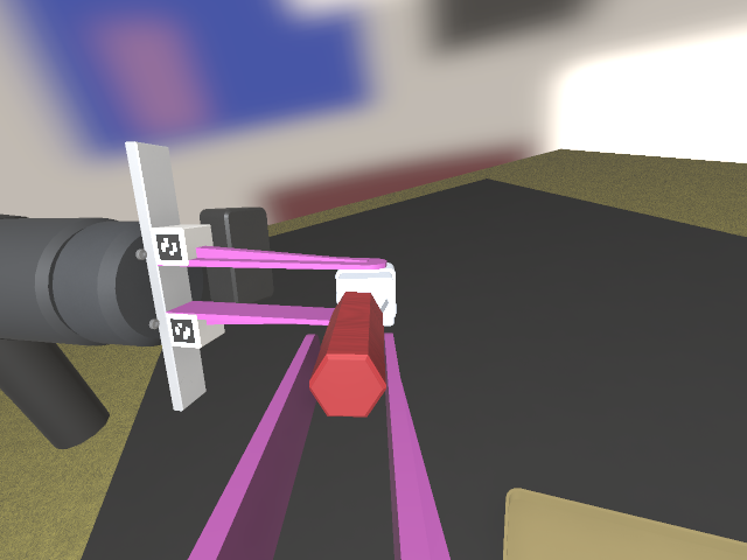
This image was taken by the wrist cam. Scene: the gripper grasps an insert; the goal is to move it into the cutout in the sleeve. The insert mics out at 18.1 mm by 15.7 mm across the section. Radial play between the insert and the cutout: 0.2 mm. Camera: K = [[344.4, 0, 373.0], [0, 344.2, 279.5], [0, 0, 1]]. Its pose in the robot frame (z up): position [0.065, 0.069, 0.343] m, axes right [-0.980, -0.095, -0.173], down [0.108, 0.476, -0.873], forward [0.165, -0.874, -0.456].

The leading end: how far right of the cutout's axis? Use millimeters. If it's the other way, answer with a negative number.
-2.5
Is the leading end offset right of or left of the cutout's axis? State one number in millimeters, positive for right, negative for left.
-2.5
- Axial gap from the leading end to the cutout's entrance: 11.1 mm
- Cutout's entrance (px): (365, 303)
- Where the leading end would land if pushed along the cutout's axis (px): (359, 302)
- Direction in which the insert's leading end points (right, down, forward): [0.00, -0.25, 0.97]
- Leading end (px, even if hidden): (357, 312)
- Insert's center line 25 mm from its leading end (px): (353, 340)
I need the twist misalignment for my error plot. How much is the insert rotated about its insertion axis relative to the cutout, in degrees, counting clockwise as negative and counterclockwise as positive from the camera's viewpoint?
-2°
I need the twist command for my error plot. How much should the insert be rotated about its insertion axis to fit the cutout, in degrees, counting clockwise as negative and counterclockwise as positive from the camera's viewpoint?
2°
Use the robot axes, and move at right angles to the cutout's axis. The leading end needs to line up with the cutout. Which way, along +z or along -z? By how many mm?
0.6 mm -z
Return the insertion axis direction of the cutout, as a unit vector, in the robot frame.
[0.13, -0.96, -0.23]
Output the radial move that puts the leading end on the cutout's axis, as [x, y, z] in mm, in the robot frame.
[-2.5, -0.2, -0.6]
